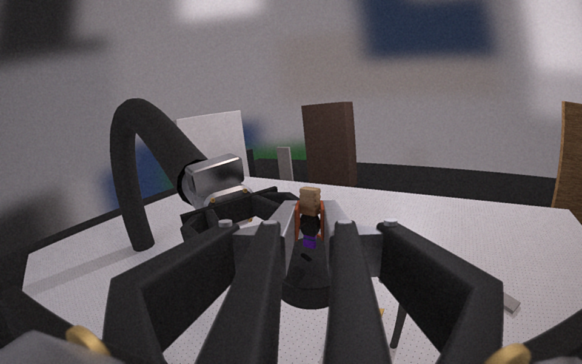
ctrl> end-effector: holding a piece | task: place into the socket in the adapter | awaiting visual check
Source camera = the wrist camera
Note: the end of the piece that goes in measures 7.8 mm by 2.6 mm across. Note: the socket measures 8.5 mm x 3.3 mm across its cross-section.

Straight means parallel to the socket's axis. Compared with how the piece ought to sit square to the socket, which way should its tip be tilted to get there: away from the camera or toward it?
Away from the camera
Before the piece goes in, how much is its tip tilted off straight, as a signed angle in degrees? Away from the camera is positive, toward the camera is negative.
-10°
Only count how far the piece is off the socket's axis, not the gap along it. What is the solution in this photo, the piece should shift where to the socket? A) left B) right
A
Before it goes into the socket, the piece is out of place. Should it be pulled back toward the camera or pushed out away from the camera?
Pulled back
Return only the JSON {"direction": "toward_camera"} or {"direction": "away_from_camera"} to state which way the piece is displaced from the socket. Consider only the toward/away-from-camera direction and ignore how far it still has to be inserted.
{"direction": "away_from_camera"}
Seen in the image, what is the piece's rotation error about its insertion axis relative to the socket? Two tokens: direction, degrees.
anticlockwise 22
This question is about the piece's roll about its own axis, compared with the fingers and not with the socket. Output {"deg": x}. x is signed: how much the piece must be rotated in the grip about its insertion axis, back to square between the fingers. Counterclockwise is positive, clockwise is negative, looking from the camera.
{"deg": 29}
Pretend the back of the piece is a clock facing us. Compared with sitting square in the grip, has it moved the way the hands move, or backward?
It has moved the way the hands move, 29°.
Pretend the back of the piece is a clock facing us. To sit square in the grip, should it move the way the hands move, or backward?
It should move backward, 29°.
